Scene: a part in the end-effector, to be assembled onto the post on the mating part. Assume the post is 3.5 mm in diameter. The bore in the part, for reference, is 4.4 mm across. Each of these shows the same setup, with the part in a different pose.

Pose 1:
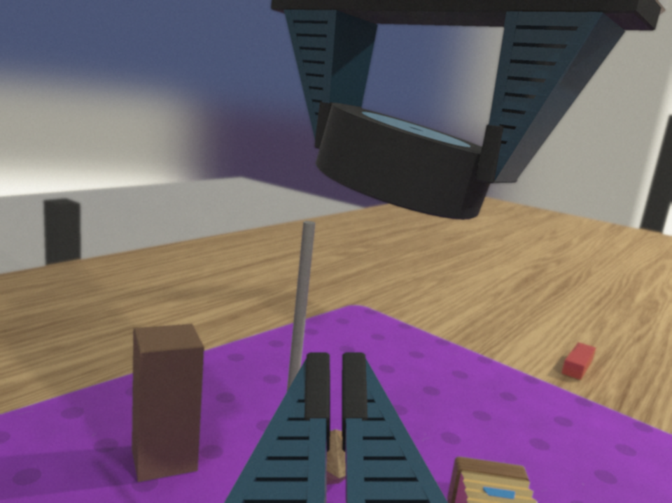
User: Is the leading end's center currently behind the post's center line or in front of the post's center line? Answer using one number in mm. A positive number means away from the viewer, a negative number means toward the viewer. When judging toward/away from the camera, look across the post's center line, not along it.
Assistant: +18.1
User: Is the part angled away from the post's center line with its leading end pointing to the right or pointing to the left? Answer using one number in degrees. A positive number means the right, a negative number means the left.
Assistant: -10
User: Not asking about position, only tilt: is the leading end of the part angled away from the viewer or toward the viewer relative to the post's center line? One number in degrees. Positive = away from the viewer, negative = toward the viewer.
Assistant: +2
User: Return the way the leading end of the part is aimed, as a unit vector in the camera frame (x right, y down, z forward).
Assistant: [-0.28, 0.91, 0.31]

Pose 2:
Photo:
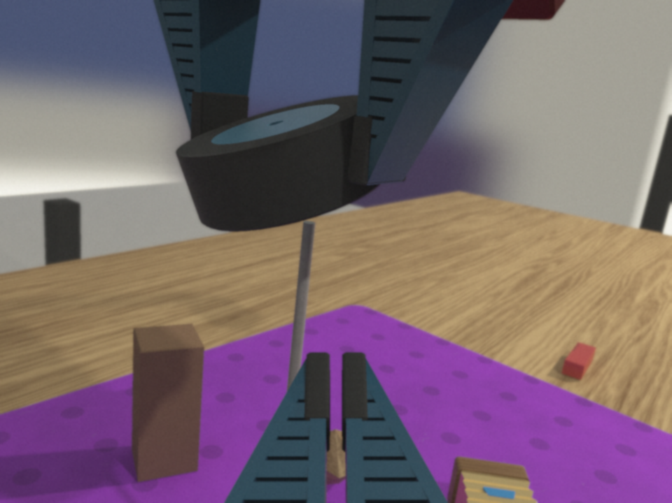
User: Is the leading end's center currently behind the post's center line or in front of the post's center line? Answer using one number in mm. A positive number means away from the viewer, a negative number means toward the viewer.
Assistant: -5.9
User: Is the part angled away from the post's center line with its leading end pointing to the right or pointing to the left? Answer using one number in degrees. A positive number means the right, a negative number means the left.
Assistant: +20
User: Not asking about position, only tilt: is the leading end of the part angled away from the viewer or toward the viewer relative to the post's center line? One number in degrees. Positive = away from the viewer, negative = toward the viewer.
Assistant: +7
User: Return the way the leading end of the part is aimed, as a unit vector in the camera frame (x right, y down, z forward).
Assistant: [0.24, 0.89, 0.38]

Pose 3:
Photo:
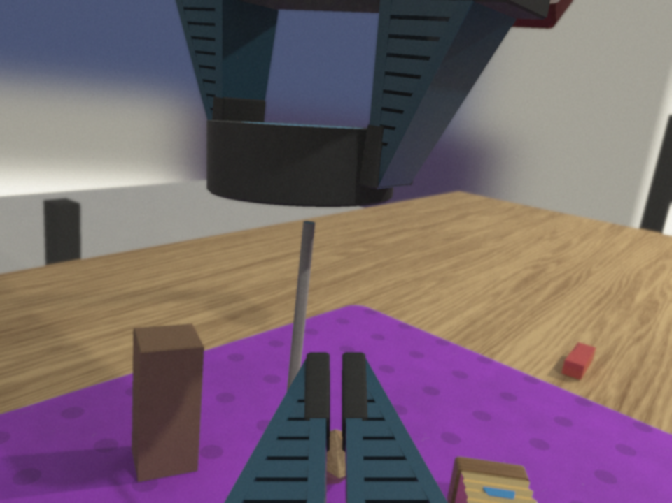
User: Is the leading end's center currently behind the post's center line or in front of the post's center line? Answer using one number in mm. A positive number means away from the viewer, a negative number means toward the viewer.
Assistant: +2.8
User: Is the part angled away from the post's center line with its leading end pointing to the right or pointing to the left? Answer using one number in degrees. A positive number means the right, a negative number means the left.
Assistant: +3
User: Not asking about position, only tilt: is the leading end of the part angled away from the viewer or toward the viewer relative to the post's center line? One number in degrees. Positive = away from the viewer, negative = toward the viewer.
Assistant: -3
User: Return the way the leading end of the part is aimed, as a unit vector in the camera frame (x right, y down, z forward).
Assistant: [-0.05, 0.97, 0.23]
